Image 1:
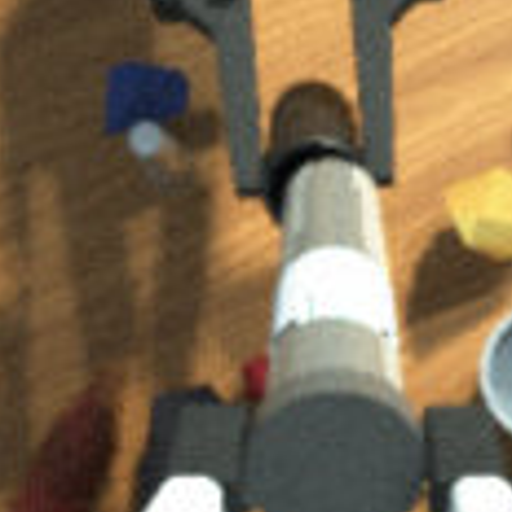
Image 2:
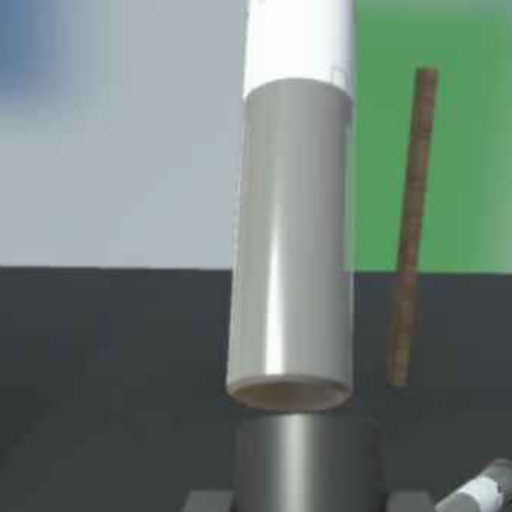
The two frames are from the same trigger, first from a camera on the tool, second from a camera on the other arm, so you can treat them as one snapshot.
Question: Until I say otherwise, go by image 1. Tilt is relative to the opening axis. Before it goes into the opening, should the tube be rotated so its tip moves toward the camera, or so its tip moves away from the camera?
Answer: It should be rotated so its tip moves away from the camera.

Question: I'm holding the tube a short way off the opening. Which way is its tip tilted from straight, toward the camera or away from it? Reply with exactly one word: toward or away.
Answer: toward

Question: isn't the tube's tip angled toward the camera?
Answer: yes

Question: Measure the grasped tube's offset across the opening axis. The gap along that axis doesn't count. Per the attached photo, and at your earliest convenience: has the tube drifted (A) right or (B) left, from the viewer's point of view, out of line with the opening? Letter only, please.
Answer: A

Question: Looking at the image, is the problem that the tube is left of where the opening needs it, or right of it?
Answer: It's right of it.
